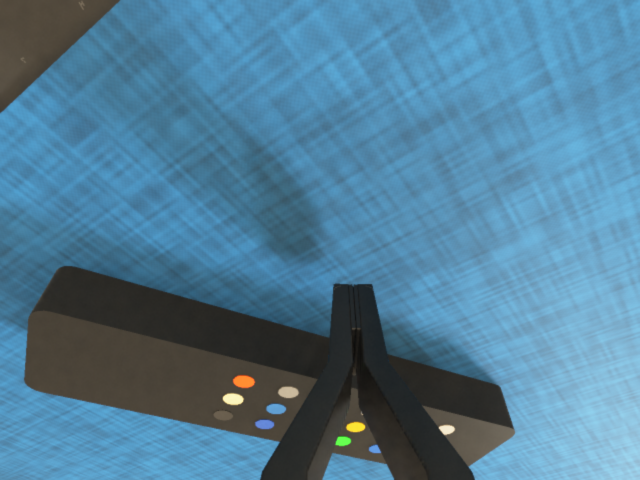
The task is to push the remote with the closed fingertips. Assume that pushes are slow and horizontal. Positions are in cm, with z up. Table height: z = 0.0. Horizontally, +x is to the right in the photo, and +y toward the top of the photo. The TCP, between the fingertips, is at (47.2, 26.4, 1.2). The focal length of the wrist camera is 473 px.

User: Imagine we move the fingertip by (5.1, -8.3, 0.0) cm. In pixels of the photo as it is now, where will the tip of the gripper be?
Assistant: (463, 439)

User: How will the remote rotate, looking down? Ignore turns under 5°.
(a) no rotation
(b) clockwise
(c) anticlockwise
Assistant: b

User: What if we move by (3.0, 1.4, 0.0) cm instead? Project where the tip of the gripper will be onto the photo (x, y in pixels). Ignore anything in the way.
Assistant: (459, 277)
